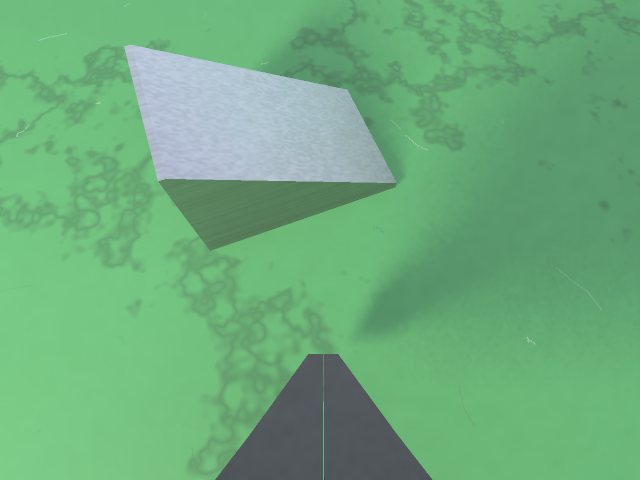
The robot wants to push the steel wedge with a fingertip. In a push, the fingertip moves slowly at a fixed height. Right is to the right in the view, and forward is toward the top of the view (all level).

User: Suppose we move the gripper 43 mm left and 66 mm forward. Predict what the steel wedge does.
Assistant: It slides, and turns clockwise by about 35° (seen from above).

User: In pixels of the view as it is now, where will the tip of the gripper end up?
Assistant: (201, 170)
